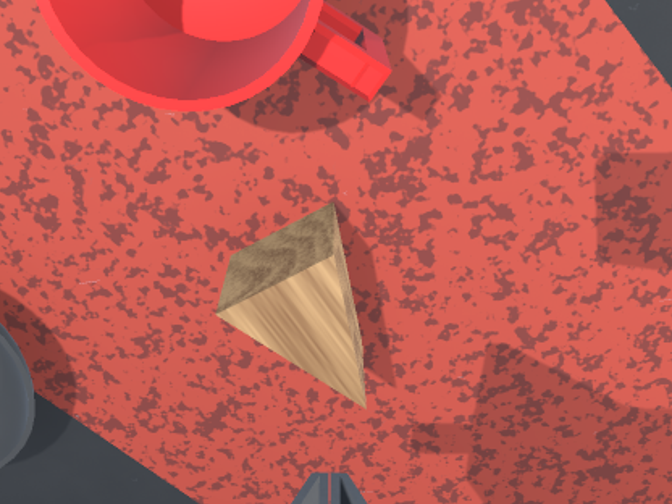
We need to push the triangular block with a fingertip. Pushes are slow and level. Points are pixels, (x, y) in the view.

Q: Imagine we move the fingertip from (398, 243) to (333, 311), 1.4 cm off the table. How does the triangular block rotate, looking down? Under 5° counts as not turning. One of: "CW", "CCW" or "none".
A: CW
